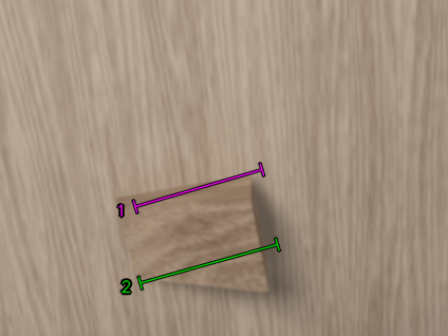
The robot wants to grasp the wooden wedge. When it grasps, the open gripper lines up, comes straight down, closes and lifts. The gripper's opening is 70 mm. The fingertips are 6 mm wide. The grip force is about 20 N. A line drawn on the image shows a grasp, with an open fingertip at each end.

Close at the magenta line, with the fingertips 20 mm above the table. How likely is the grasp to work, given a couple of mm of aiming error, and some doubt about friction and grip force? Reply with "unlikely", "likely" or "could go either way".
unlikely
